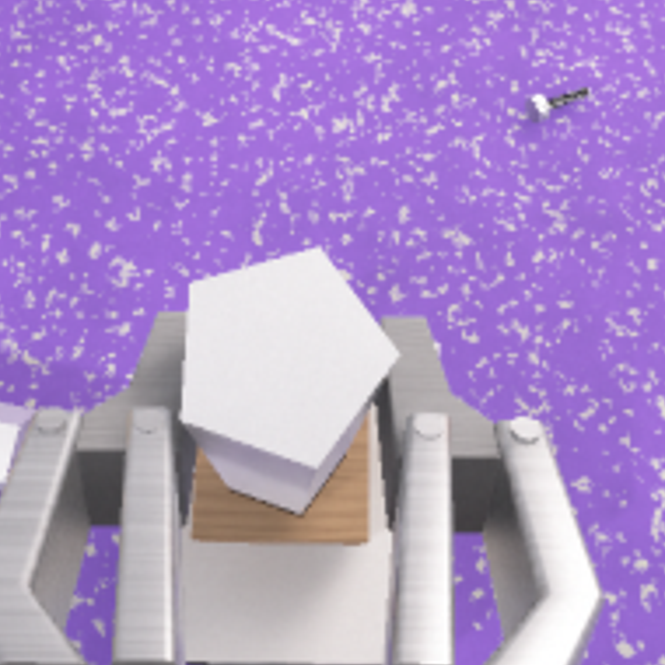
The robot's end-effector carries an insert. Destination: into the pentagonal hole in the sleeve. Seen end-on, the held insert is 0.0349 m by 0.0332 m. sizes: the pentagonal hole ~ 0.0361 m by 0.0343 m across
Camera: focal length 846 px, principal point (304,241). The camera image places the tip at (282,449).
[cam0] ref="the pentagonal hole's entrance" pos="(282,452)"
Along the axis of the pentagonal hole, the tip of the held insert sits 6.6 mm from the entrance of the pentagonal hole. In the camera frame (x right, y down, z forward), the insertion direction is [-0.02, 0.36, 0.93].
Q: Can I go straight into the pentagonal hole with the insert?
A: Yes. It's lined up and straight, so slide it straight in.
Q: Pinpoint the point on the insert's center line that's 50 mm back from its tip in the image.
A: (282,422)
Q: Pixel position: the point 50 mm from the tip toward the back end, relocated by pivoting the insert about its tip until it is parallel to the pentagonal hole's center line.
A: (282,422)
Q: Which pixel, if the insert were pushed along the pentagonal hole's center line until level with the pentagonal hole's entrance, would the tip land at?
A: (282,452)
